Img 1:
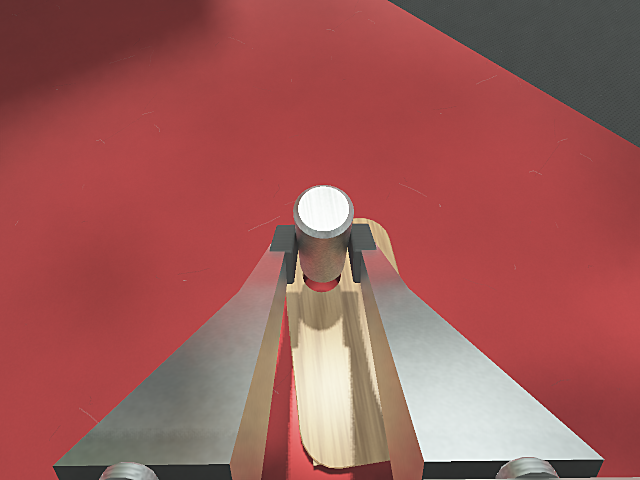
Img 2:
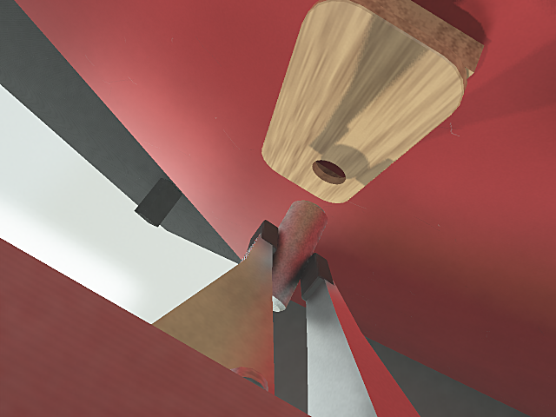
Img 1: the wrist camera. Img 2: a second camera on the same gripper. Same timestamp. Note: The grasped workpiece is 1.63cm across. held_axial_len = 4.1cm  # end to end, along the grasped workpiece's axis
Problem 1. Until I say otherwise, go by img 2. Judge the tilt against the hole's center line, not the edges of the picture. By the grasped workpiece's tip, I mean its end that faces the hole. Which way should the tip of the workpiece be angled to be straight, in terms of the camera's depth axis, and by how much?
Toward the camera, 6°

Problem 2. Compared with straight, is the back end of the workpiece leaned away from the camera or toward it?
Toward the camera

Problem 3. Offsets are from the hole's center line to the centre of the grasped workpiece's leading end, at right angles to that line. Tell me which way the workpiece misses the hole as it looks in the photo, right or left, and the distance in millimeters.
Right, 1 millimeter

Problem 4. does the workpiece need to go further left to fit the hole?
yes

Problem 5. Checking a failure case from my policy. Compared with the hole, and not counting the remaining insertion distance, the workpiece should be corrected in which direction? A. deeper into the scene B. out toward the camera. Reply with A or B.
A

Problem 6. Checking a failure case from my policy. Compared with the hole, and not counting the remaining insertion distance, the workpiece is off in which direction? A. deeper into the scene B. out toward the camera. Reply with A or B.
B
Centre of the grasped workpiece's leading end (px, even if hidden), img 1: (322, 262)
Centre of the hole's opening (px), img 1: (321, 274)
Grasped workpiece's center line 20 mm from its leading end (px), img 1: (322, 240)
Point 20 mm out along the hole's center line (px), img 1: (321, 252)
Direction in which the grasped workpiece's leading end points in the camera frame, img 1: [0.00, 0.40, 0.91]
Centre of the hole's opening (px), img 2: (328, 172)
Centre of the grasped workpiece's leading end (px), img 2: (310, 211)
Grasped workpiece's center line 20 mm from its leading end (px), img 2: (289, 251)
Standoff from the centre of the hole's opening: 24 mm
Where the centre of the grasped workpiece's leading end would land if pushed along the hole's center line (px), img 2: (334, 167)
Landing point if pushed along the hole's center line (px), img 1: (322, 287)
